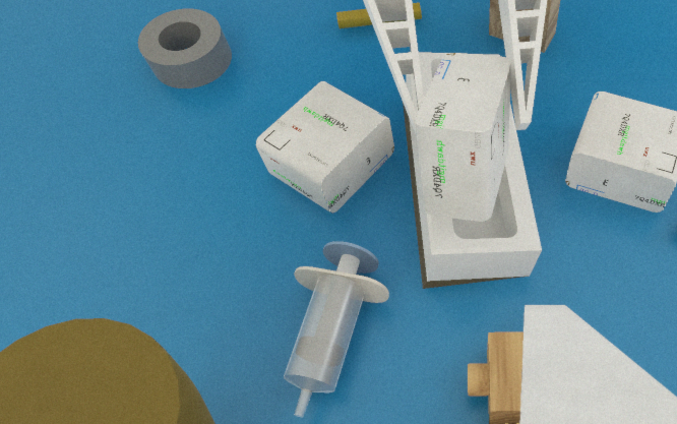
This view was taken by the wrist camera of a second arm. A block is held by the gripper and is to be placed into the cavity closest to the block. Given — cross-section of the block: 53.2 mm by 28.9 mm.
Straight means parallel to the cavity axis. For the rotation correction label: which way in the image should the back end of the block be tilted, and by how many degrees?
Right, 12°

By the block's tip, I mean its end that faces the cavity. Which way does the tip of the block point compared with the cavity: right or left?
Right

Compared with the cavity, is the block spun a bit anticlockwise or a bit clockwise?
clockwise

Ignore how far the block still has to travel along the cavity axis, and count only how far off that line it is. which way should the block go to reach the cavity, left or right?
right

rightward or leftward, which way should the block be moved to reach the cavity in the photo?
rightward

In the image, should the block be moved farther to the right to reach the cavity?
Yes

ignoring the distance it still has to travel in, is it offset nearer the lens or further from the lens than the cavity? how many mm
nearer the lens, 7.4 mm

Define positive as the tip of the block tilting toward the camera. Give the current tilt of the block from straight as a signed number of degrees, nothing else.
11

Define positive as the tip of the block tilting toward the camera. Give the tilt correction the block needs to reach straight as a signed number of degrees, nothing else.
-11

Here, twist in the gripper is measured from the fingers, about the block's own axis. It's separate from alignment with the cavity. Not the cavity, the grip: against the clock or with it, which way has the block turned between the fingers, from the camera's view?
with

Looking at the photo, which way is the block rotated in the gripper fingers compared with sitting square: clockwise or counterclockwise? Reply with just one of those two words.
clockwise

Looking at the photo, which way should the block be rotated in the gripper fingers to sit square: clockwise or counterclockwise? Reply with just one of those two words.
counterclockwise
